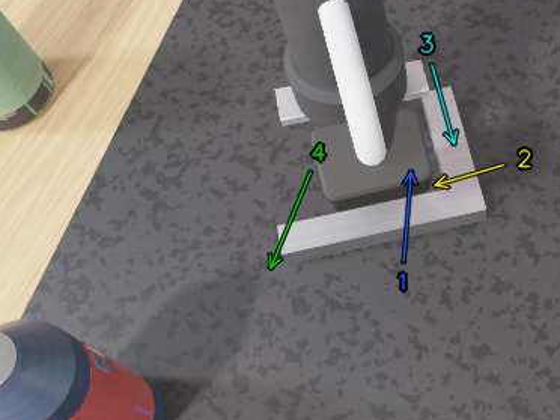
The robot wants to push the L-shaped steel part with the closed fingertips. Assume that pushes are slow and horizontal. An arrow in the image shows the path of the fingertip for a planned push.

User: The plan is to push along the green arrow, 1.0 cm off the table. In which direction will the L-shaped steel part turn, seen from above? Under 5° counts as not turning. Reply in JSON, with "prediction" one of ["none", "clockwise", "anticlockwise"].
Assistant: {"prediction": "anticlockwise"}
